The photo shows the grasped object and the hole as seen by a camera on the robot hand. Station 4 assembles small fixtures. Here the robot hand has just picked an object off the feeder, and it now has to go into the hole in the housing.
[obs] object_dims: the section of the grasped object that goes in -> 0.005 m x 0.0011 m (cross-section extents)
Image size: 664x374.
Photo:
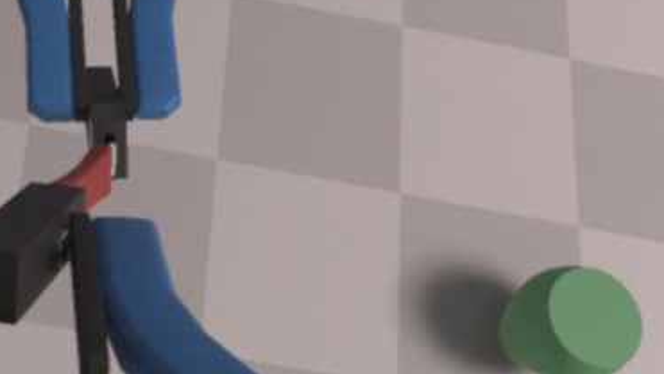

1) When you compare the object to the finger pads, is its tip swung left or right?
Right
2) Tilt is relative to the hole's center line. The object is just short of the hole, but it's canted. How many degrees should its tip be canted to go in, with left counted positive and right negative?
+14°
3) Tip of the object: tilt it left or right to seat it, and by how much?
Left by 14°
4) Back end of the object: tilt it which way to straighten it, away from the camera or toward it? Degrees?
Away from the camera, 12°
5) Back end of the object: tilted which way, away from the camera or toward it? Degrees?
Toward the camera, 12°
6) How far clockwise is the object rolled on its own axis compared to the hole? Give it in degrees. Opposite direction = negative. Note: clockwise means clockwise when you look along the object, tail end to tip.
3
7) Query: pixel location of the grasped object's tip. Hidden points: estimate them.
(111, 159)
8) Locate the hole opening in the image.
(110, 150)
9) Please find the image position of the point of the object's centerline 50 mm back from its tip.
(11, 257)
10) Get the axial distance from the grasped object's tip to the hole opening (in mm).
3.7 mm
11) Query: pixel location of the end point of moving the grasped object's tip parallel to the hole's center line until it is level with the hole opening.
(110, 150)
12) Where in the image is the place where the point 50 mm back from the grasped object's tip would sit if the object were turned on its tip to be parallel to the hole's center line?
(147, 328)
